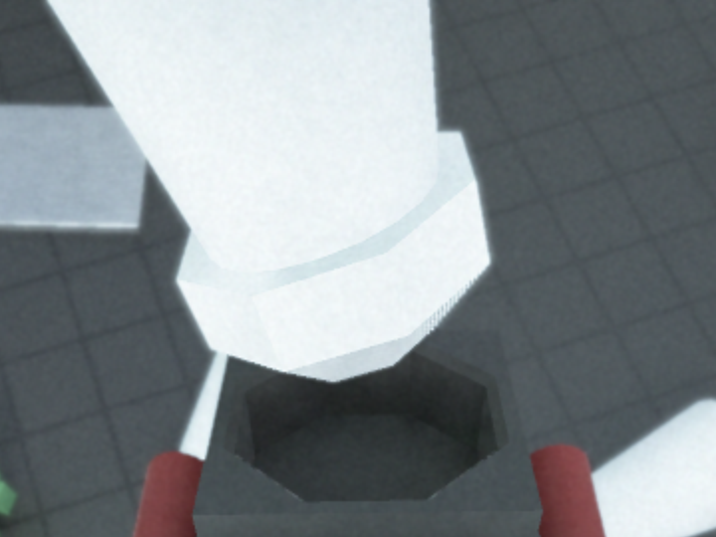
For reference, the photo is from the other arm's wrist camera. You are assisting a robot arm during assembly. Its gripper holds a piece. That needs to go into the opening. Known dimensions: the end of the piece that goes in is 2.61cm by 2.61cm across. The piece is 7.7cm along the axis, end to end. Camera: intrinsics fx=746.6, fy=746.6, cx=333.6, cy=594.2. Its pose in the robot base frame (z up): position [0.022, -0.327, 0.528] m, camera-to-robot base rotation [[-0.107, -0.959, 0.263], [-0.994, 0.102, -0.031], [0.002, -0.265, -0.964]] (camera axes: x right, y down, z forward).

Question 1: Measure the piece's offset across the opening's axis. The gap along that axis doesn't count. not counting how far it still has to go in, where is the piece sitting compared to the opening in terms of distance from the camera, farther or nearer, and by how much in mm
farther, 2.1 mm
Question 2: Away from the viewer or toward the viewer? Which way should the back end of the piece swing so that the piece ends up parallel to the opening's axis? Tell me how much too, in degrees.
away, 1°
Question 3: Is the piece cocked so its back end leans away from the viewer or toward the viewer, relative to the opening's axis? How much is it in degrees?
toward, 1°
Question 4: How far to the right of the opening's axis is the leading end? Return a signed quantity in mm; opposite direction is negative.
-0.3
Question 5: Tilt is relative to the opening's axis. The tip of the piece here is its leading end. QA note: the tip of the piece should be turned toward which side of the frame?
Left
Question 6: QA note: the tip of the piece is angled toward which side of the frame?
Right
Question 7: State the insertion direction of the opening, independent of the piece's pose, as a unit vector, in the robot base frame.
[-0.44, 0.01, -0.90]
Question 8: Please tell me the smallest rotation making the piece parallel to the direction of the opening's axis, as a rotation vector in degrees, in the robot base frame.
[14, -1, -7]
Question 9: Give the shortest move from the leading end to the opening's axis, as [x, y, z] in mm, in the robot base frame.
[-1.9, 0.0, 0.9]
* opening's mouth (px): (364, 410)
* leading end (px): (361, 334)
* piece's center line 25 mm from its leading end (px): (268, 46)
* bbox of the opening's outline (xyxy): [235, 342, 496, 494]
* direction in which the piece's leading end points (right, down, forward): [0.31, 0.63, 0.71]
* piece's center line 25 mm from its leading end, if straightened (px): (357, 27)
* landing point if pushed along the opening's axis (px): (362, 398)
